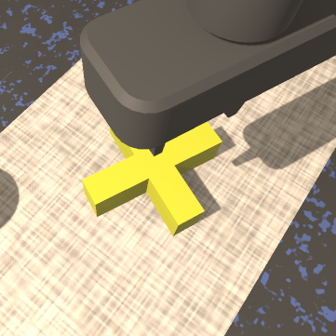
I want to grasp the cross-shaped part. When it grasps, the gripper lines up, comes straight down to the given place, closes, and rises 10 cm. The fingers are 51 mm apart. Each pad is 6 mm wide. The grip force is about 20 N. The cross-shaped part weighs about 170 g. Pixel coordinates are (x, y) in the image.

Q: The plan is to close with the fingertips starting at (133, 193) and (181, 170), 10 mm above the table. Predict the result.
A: A finger hits the cross-shaped part on the way in.
